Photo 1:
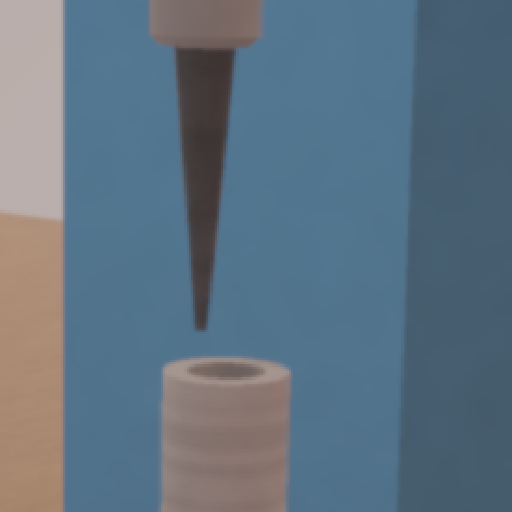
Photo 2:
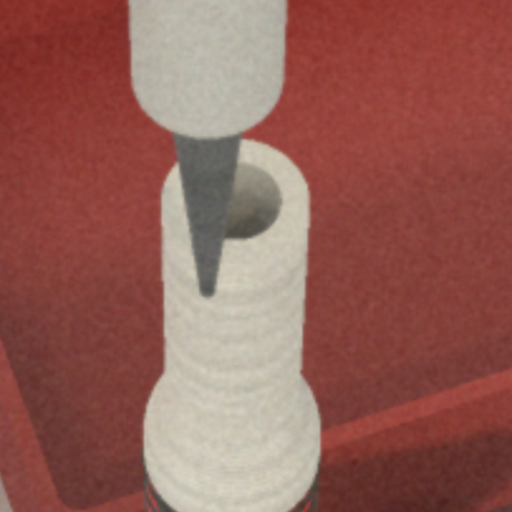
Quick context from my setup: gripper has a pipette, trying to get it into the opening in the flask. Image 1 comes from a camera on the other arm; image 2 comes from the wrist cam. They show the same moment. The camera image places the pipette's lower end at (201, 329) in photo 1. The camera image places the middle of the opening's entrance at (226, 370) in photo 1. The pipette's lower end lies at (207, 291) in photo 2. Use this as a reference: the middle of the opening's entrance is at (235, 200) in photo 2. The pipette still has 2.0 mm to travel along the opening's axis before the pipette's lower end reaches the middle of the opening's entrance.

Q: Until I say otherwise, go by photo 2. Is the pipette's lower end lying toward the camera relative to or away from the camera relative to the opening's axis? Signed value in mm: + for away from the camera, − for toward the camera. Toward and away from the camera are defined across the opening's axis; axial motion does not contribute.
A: -9.5
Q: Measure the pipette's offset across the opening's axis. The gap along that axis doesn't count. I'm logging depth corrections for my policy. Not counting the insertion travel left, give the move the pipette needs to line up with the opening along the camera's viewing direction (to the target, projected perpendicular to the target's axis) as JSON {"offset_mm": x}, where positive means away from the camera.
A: {"offset_mm": 9.5}
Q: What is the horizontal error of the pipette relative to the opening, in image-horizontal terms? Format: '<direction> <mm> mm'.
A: left 2.1 mm
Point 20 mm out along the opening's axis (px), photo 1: (230, 153)
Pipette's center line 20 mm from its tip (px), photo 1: (204, 120)
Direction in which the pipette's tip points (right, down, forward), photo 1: [-0.03, 0.97, 0.24]
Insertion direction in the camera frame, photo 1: [-0.03, 0.97, 0.24]
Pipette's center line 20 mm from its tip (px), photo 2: (207, 141)
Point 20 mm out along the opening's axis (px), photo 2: (237, 49)
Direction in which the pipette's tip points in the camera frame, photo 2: [0.01, 0.62, 0.78]
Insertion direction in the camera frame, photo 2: [0.01, 0.62, 0.78]
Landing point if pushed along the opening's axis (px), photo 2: (207, 304)
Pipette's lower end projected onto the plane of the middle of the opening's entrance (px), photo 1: (200, 349)
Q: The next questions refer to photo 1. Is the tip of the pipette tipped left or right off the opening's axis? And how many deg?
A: 0.0 deg
